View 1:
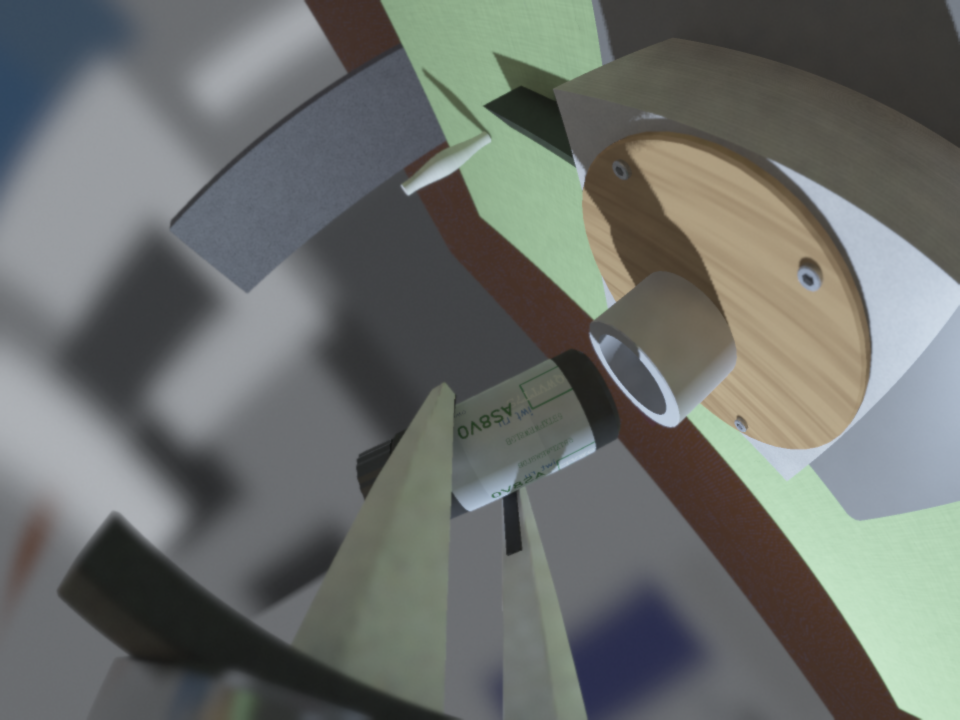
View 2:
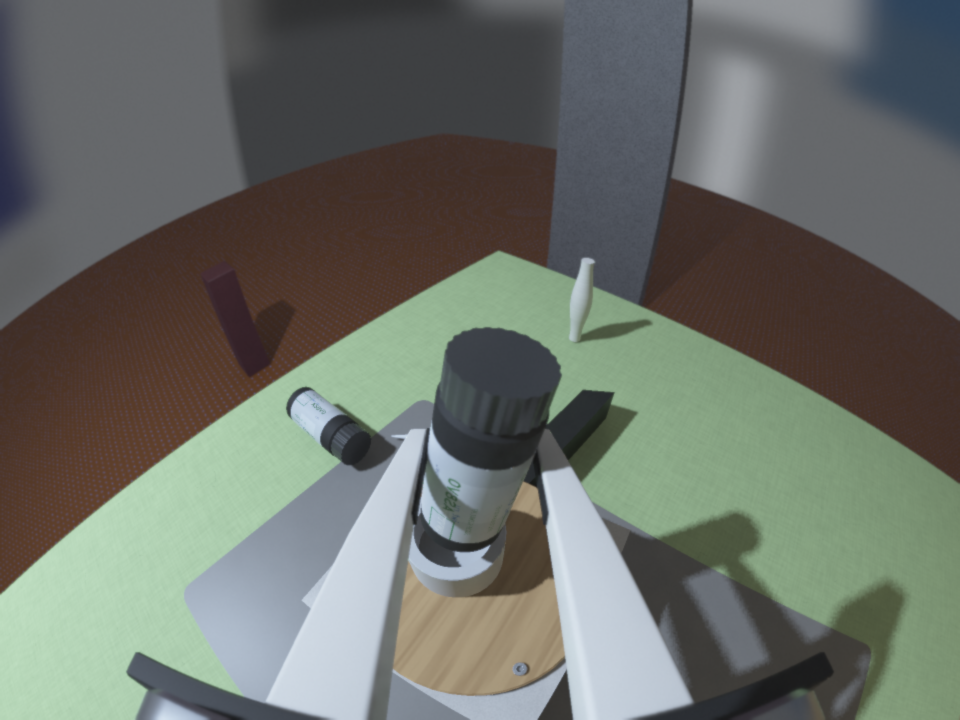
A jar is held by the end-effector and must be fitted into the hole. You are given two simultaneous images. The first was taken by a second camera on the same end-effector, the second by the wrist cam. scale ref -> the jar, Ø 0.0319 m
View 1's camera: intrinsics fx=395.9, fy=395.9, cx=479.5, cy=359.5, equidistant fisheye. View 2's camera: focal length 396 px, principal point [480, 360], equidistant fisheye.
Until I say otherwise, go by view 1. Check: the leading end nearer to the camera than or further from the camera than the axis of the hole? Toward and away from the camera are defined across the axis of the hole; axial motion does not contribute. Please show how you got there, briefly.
View 1: leading end at [598, 391], hole at [631, 375]
View 2: leading end at [461, 518], hole at [453, 530]
Let g be the gap along the axis, d the offset away from view 1's camera, and s the offset downward in view 1
s ≈ -3.0 mm
In view 1 it looks 11.4 mm out along the axis: 0.96 g + 0.29 d = 11.4
In view 2 it looks 4.5 mm out along the axis: 0.41 g + 0.82 d - 0.4 s = 4.5
Solving: g = 12.6 mm, d = -2.3 mm
Answer: nearer

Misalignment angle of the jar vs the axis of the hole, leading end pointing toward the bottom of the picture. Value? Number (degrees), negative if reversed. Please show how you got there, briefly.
Leading end at [598, 391]
30 mm back along its center line: [512, 434]
If it were straight, that would be at [522, 451]
The difference has a component of 19.0 px toward the top of the picture
At about 3.22 px/mm, that's 19.0 / 3.22 = 5.9 mm
Its back end leans asin(5.9 / 30) = 11° that way, so its leading end points toward the bottom of the picture
Answer: 11
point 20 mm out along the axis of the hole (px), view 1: [585, 414]
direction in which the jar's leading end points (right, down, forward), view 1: [0.90, -0.44, -0.01]
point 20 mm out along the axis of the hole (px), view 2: [450, 509]
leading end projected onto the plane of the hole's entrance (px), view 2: [462, 531]
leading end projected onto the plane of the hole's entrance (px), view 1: [627, 366]
